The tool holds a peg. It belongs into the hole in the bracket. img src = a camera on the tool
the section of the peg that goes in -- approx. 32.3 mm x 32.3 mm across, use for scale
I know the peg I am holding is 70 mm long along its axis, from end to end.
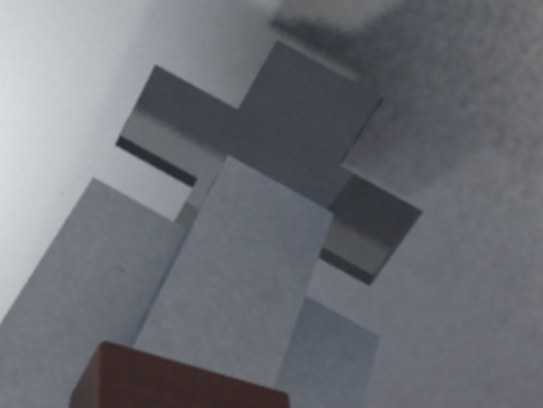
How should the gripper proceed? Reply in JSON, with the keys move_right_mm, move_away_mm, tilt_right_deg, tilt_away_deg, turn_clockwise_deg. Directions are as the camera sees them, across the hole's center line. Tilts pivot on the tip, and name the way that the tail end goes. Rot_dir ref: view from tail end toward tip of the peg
{"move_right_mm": 0.1, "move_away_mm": -0.1, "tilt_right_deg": 0, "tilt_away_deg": 0, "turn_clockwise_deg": 0}

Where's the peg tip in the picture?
(216, 285)

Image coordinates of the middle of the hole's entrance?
(264, 177)

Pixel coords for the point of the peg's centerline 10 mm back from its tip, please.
(187, 350)

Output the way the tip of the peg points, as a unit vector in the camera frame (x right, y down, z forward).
[0.31, -0.47, 0.83]

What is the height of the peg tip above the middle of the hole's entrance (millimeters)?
19.7

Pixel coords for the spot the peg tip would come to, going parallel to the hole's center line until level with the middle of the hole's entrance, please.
(263, 177)

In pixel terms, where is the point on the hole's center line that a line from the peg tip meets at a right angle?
(217, 284)

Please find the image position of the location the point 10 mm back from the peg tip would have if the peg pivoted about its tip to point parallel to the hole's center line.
(188, 350)

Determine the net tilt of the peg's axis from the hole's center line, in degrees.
0
